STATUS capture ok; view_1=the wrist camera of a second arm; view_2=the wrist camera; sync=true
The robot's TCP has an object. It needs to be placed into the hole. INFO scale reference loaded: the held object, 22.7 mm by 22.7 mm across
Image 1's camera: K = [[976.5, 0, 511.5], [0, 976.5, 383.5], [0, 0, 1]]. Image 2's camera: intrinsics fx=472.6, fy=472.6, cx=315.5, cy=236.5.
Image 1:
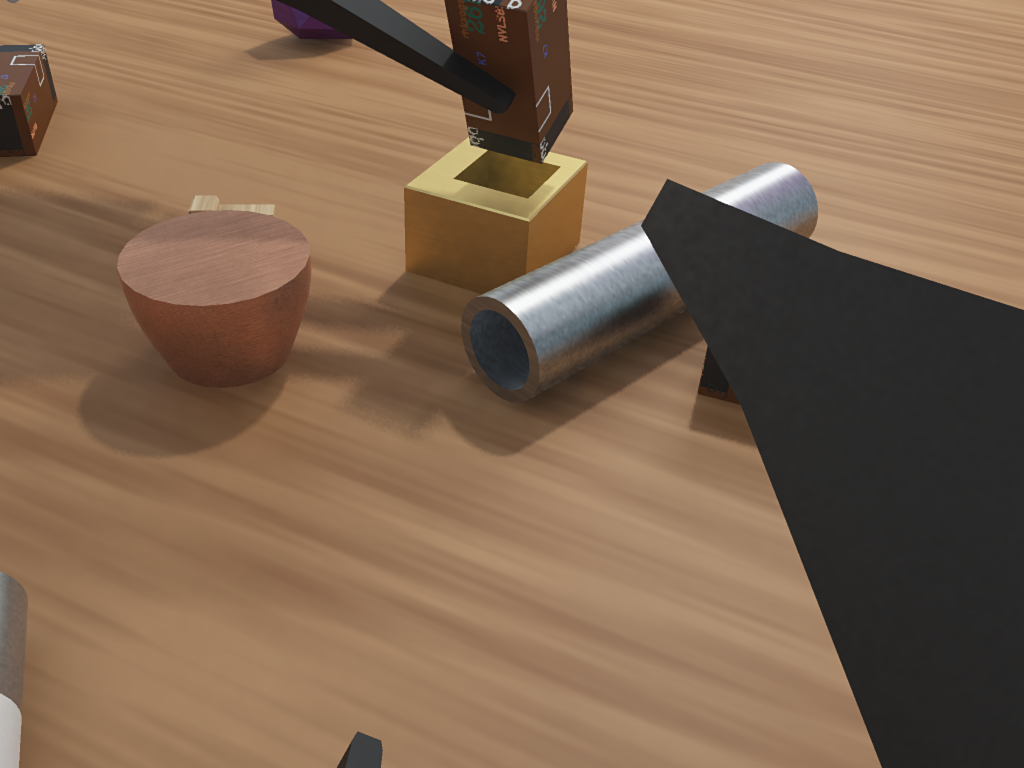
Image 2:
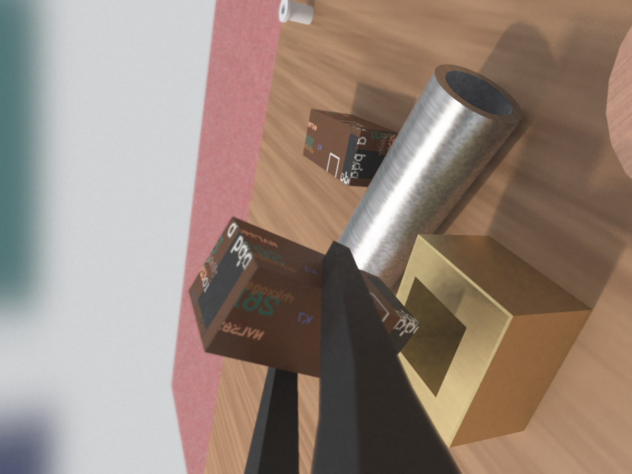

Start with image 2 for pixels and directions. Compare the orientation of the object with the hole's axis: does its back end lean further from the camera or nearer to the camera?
Nearer
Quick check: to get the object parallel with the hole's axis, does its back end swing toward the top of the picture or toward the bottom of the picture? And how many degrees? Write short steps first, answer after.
Tip at (376, 331)
50 mm back along its center line: (220, 280)
If it were straight, that would be at (197, 346)
The difference has a component of 60.3 px toward the top of the picture
At about 4.38 px/mm, that's 60.3 / 4.38 = 13.8 mm
Its back end leans asin(13.8 / 50) = 16° that way, so its tip points toward the bottom of the picture
Answer: Down, 16°
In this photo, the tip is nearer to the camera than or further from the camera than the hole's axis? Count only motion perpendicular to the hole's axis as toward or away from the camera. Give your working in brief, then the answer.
Image 2: tip at (376, 331), hole at (425, 334)
Image 1: tip at (522, 129), hole at (508, 172)
Let g be the gap along the axis, d the offset away from image 2's camera, and s the offset downward in image 2
s ≈ -2.3 mm
In image 2 it looks 13.3 mm out along the axis: 0.79 g + 0.61 d + 0.01 s = 13.3
In image 1 it looks 3.5 mm across the axis (right is positive): 0.95 d - 0.3 s = 3.5
Solving: g = 14.6 mm, d = 3.0 mm
Answer: Further
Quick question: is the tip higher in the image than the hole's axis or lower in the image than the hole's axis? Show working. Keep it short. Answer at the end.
Tip at (376, 331), hole at (425, 334)
Gap along the axis ≈ 14.6 mm
Pushed straight in, it lands at (418, 327)
Its miss has a component of 8.1 px toward the top of the picture
Scale that way ≈ 3.5 px/mm
Offset = 8.1 / 3.5 = 2.3 mm
Answer: Higher
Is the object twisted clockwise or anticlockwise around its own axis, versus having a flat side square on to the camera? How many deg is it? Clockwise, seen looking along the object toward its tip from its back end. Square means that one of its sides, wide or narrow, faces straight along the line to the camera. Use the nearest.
Clockwise, 27°
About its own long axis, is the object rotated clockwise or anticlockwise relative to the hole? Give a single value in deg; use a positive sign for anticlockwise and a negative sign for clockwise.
0
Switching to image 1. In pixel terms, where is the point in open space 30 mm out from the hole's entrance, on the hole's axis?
(513, 74)
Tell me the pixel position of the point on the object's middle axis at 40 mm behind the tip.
(508, 11)
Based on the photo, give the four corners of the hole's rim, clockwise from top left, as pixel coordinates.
(452, 178), (489, 148), (561, 166), (528, 198)
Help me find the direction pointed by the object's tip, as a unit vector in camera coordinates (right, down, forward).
[0.10, 0.54, 0.84]
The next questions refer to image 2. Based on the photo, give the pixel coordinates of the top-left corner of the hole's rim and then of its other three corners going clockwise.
(415, 276), (466, 327), (435, 397), (391, 340)
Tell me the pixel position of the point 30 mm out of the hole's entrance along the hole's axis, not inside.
(333, 343)
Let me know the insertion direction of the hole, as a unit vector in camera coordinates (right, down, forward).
[0.90, 0.01, 0.43]
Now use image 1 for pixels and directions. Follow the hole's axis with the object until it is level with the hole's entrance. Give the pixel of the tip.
(519, 175)
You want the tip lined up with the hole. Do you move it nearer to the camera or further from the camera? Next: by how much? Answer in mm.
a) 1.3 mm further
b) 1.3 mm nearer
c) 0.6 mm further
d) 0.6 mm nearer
a
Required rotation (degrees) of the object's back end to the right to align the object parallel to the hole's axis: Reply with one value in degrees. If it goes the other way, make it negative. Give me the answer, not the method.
+8
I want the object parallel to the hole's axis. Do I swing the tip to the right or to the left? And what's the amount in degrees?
Left, 8°
